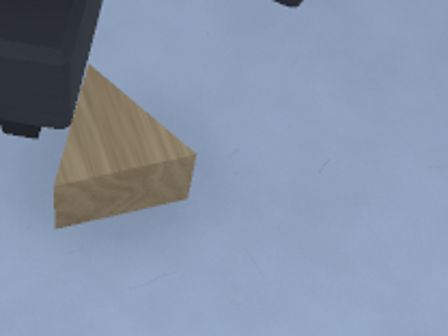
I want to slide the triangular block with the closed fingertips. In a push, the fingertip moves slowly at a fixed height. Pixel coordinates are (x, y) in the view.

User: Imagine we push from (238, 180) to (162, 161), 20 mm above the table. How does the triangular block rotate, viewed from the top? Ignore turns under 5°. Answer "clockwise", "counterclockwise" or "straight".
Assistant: straight
